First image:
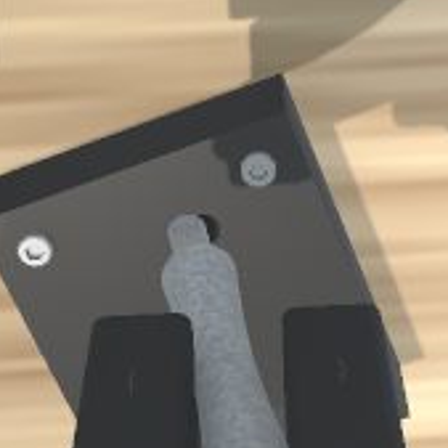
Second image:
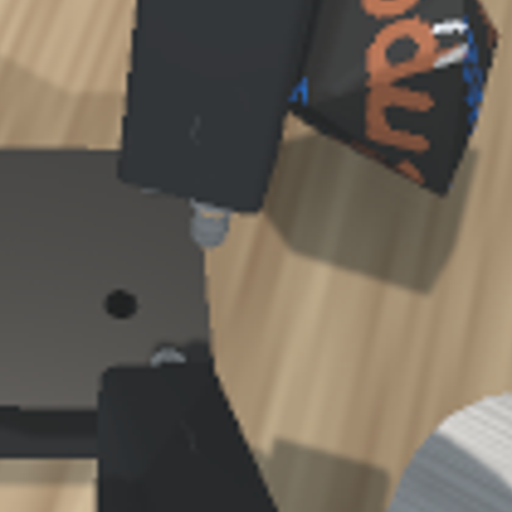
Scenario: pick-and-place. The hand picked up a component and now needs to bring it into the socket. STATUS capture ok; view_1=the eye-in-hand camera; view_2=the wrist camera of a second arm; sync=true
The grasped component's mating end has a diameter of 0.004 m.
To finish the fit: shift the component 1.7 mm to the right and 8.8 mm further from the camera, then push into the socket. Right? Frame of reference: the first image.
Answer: No. Swing the component's rear end 7.8 degrees to the left, pivoting on its tip. Then make that move, and push it straight in.
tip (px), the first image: [186, 230]
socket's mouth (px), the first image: [202, 230]
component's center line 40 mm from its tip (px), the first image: [241, 439]
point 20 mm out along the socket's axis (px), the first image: [199, 313]
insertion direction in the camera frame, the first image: [-0.06, -0.42, 0.91]
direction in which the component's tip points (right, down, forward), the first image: [-0.20, -0.40, 0.89]
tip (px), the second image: [209, 233]
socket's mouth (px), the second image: [120, 304]
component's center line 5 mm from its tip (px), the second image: [213, 211]
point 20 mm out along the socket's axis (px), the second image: [132, 206]
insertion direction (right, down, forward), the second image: [0.02, 0.59, 0.80]
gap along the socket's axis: 17.7 mm
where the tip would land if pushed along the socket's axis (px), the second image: [193, 318]
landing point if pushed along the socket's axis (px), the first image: [190, 162]
